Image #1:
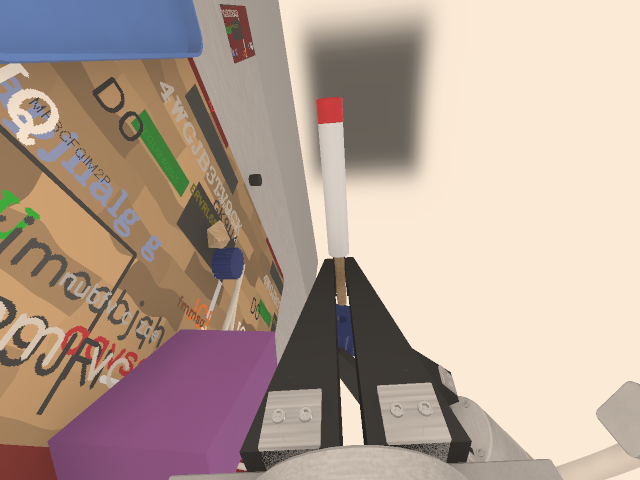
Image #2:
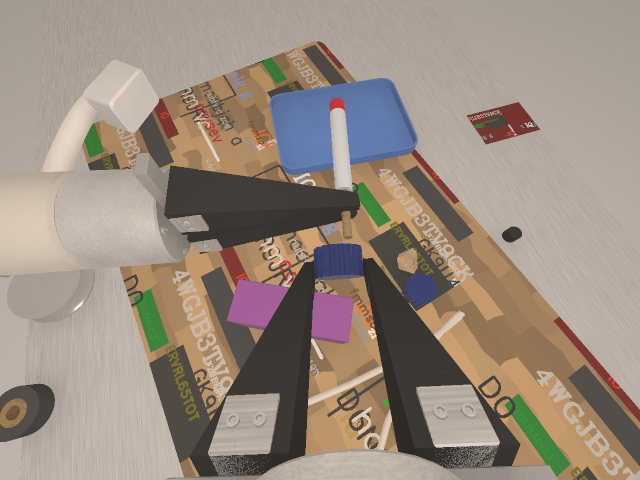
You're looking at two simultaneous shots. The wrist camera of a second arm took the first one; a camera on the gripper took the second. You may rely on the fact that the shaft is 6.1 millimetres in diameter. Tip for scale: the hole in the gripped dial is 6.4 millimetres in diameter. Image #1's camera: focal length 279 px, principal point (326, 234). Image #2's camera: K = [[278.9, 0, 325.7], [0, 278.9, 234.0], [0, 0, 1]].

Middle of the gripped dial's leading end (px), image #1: (342, 319)
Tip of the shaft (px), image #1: (342, 302)
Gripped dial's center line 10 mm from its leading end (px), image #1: (340, 330)
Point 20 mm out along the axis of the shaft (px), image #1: (343, 326)
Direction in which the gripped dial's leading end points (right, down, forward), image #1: [0.08, -0.91, -0.41]
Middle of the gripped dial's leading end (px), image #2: (337, 248)
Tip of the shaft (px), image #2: (347, 237)
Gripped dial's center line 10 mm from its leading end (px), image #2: (338, 263)
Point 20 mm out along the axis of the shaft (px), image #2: (350, 266)
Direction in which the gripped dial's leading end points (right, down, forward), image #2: [-0.06, -0.97, 0.24]
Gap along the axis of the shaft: 7.5 mm
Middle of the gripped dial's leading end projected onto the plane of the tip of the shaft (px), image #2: (336, 238)
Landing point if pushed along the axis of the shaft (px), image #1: (341, 309)

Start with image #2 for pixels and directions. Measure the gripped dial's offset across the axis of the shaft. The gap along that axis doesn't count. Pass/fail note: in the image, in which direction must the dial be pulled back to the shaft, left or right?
Right

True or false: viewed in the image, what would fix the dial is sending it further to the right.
True

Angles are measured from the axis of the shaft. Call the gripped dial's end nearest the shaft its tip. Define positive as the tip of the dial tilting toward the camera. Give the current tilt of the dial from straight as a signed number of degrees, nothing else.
9

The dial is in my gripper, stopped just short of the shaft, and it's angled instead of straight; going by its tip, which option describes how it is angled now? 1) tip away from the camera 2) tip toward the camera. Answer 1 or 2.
2

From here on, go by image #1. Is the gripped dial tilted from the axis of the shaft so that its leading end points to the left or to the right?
Right
